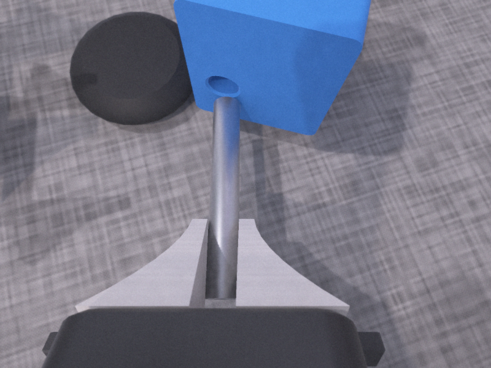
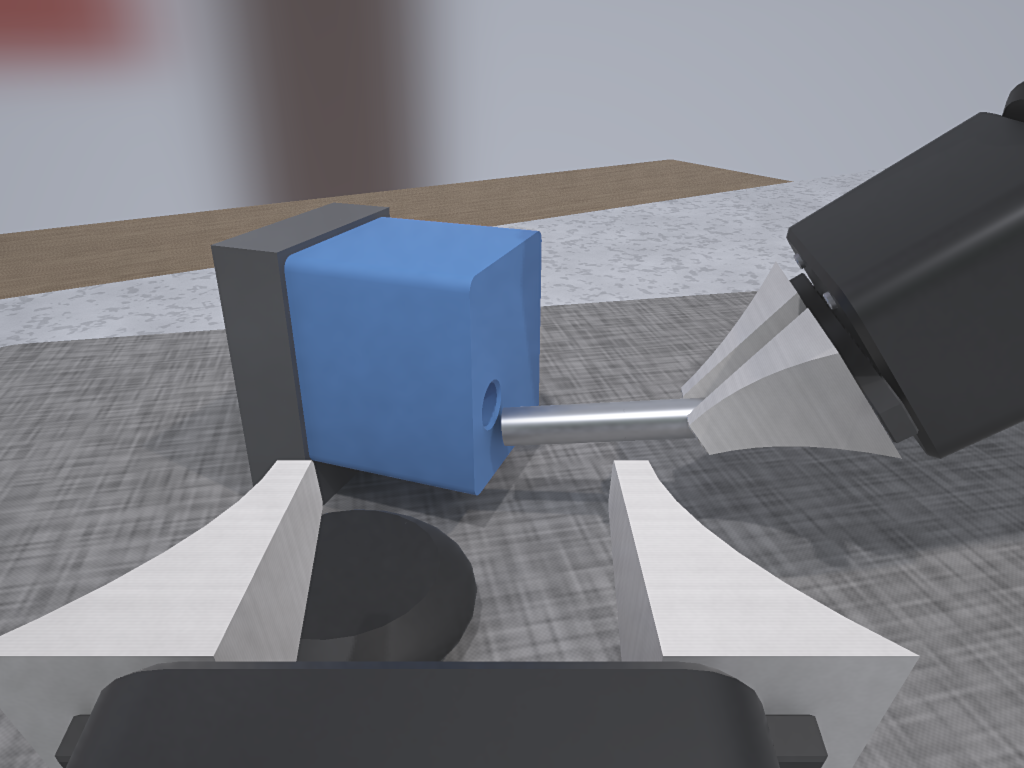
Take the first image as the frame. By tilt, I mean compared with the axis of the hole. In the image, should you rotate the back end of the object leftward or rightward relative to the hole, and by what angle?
Leftward, 12°
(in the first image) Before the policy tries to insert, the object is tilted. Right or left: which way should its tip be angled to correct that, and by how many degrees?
Right, 12 degrees
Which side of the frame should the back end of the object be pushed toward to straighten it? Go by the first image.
Left
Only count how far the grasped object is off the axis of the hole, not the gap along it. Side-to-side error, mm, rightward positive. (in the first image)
4.1 mm
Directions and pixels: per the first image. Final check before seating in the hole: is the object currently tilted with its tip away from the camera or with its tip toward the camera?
It is tilted with its tip 9° away from the camera.
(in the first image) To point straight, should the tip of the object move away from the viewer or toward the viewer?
toward
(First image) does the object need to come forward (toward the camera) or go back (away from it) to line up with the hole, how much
forward, 8.1 mm
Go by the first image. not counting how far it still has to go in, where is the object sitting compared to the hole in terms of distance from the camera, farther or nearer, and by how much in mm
farther, 8.1 mm
